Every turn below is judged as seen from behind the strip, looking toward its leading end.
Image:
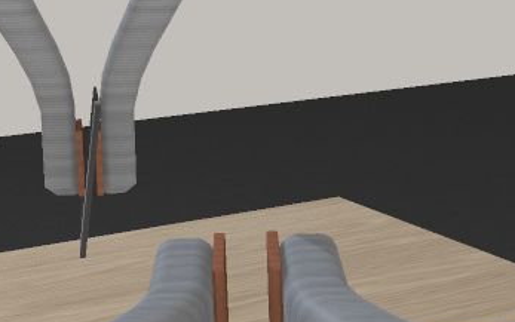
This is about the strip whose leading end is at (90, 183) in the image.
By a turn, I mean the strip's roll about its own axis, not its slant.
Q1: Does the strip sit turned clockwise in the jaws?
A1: No
